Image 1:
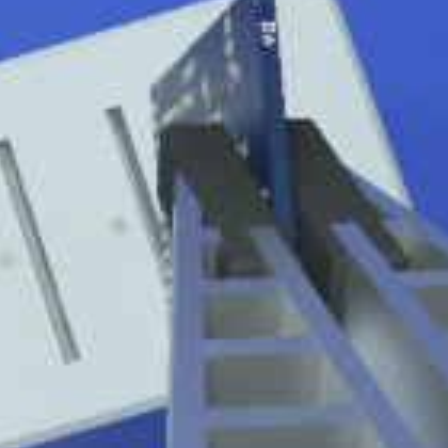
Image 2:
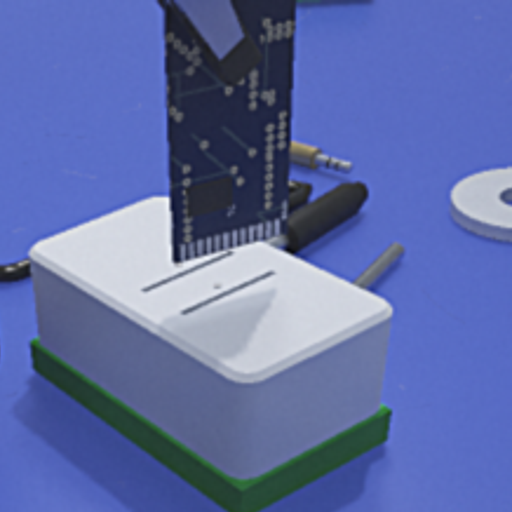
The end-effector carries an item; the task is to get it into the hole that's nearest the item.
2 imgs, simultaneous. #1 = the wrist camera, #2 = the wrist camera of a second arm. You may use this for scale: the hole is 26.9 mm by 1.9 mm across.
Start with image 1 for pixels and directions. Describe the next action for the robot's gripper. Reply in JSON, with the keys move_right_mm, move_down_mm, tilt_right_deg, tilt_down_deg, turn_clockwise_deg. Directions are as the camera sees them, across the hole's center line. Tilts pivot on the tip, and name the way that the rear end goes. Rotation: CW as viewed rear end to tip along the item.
{"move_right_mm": 0.0, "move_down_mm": 0.0, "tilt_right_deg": 1, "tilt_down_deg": 0, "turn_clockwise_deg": -14}

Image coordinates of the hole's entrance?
(149, 216)

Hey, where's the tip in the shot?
(166, 206)

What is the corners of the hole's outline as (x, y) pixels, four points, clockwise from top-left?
(104, 109), (120, 105), (195, 325), (179, 330)

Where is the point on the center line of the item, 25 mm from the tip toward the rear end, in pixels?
(210, 181)

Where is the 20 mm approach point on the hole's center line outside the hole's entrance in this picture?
(183, 197)

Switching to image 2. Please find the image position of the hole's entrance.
(228, 292)

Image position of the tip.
(229, 248)

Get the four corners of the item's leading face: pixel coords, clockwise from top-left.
(171, 262), (283, 231), (287, 234), (174, 265)

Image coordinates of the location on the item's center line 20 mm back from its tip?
(230, 155)

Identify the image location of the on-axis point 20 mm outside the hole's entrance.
(230, 205)

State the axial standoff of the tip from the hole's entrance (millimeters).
10.4

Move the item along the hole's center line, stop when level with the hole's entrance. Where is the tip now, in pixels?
(228, 292)

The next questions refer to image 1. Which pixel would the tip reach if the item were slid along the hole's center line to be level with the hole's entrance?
(149, 216)

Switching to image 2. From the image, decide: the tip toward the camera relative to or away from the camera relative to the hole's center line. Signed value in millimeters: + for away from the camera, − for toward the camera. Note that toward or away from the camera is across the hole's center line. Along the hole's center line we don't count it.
0.0
